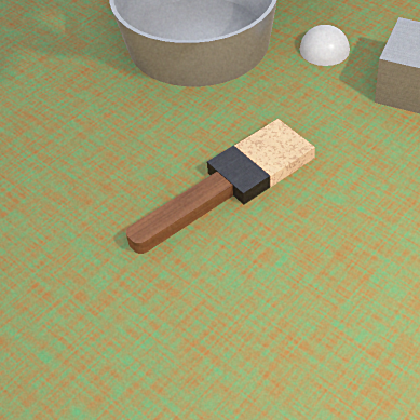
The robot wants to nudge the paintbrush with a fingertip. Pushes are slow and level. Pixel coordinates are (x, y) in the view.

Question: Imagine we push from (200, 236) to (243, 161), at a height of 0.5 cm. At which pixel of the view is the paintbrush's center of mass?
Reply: (231, 179)

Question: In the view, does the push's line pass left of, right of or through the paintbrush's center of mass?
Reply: Through it

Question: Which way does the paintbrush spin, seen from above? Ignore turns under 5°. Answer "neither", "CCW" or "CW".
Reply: neither
